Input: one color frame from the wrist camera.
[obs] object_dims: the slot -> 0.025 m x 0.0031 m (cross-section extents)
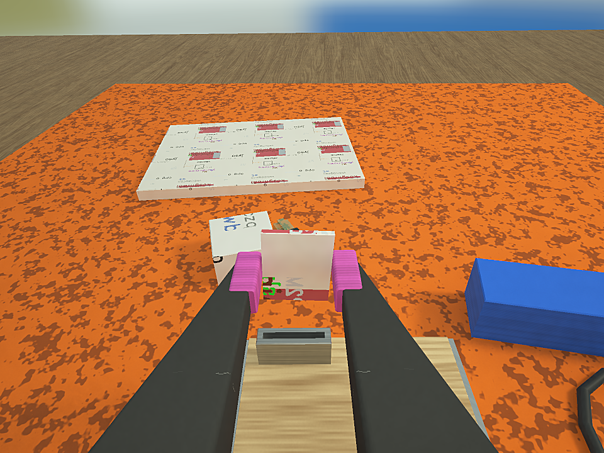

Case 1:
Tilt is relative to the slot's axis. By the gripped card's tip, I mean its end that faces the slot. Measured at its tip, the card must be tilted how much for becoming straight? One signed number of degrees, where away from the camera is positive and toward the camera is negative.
-2°
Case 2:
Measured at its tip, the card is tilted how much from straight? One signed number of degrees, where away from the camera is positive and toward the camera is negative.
+2°
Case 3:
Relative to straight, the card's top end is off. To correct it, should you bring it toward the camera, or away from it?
away
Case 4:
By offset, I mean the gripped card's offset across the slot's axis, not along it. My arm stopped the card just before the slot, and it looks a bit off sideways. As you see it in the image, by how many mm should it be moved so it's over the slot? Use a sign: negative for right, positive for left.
+2 mm
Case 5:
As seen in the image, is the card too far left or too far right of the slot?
Too far right
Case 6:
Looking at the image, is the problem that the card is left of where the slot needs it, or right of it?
It's right of it.
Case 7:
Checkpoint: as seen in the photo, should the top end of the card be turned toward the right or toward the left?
left
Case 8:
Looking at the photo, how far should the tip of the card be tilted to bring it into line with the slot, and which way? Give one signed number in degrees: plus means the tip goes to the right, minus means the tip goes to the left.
3°
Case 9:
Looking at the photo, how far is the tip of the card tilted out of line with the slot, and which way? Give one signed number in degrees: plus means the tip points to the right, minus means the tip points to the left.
-3°
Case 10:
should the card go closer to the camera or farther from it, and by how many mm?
closer to the camera, 1 mm
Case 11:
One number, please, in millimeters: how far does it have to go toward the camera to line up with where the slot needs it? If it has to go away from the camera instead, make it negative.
+1 mm
